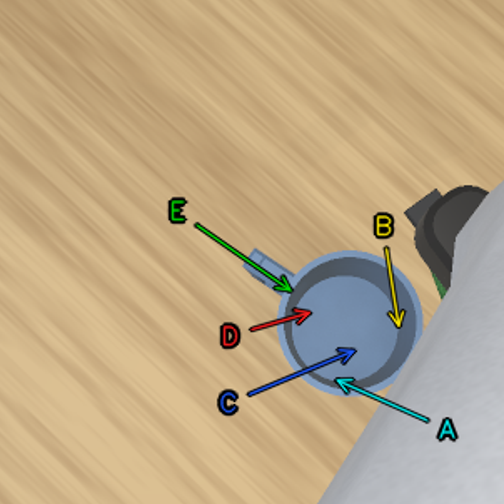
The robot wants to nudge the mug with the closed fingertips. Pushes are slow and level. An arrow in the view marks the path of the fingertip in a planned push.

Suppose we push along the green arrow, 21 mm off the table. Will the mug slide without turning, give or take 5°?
Yes.
